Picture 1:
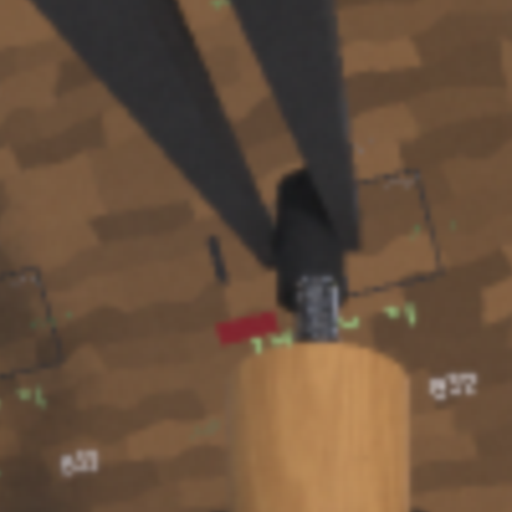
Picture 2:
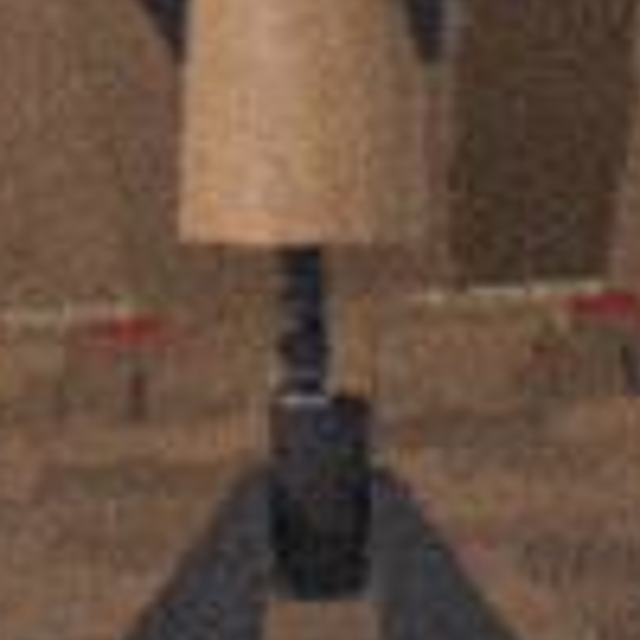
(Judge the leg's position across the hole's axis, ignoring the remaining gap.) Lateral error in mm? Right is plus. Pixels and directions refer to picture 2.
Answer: -2.1 mm

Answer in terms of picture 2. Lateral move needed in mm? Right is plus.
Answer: 2.1 mm

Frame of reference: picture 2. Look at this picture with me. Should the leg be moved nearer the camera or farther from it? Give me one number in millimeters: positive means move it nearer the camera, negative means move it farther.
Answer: -3.3 mm

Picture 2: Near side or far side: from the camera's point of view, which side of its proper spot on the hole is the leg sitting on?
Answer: Near side
